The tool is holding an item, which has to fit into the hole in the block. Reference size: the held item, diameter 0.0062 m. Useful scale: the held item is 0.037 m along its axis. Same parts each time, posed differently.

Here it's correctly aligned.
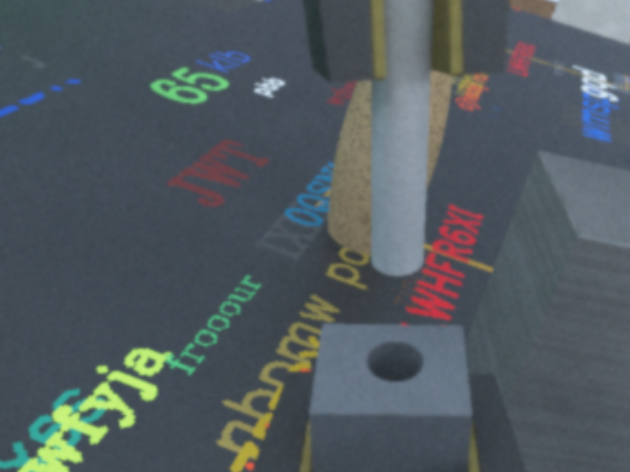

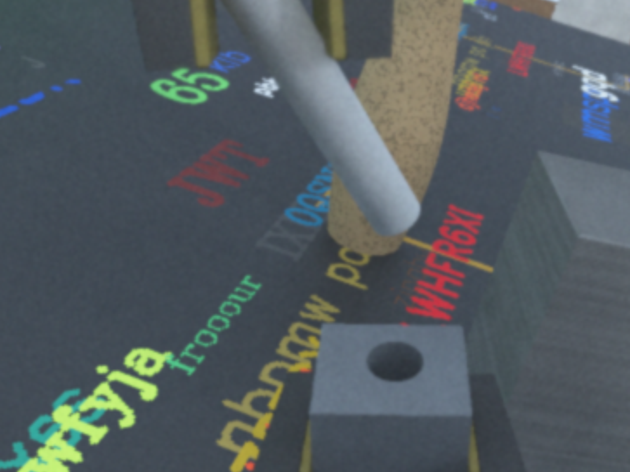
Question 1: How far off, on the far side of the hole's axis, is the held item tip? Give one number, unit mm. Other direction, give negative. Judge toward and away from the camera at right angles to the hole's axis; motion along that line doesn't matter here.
1.5

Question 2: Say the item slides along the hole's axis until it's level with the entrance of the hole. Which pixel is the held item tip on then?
[393, 352]

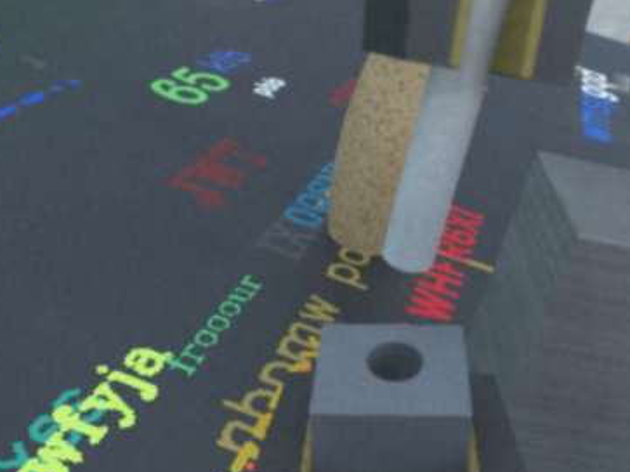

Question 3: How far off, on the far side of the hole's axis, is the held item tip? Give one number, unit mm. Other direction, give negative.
-0.7

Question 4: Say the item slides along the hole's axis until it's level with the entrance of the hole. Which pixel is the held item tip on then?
[404, 365]

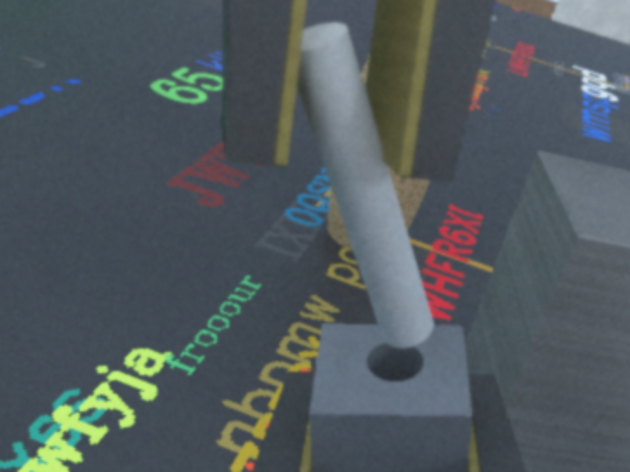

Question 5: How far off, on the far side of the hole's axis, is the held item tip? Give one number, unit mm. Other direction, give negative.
-4.9

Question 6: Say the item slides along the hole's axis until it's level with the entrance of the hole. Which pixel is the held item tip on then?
[406, 389]

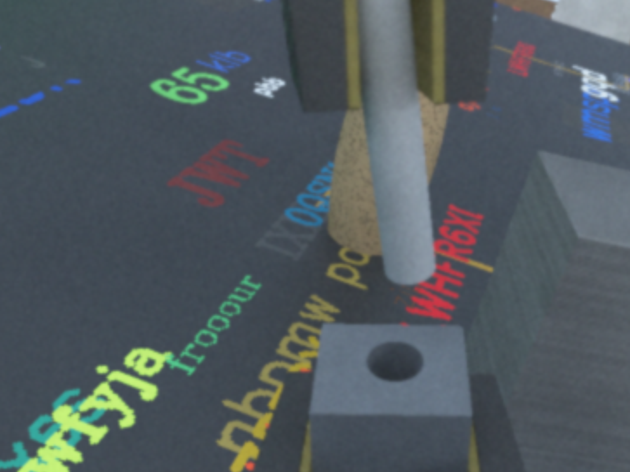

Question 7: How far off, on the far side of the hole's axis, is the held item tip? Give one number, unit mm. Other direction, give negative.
1.1

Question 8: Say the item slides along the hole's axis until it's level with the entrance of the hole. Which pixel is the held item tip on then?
[407, 355]

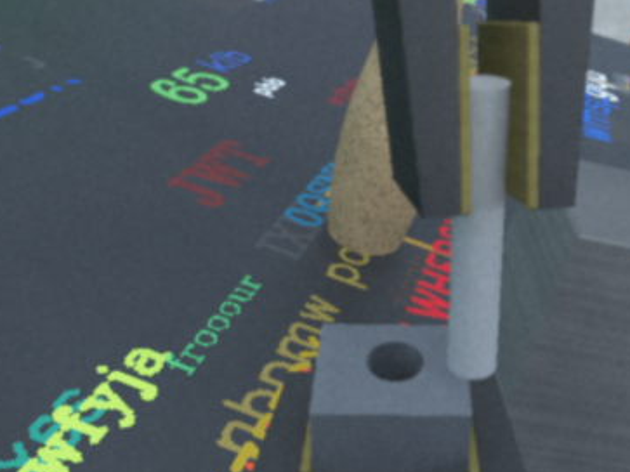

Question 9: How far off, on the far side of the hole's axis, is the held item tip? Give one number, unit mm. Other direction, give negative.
-0.2

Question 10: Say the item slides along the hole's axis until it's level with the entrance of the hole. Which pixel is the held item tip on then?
[471, 367]

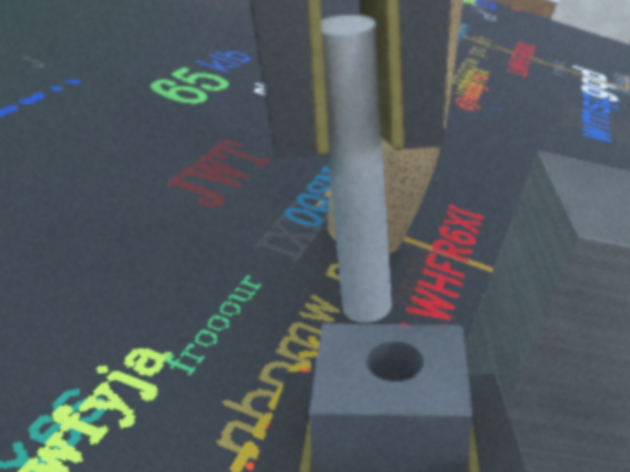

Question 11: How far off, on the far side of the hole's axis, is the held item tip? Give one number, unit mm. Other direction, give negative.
2.3

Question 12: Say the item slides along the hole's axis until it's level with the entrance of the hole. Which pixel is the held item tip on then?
[367, 348]

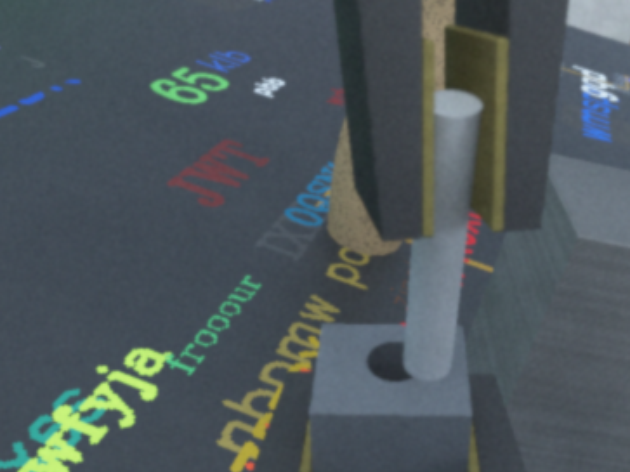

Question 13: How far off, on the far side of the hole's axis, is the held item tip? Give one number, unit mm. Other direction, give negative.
-0.4

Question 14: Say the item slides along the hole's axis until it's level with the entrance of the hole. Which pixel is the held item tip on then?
[427, 364]
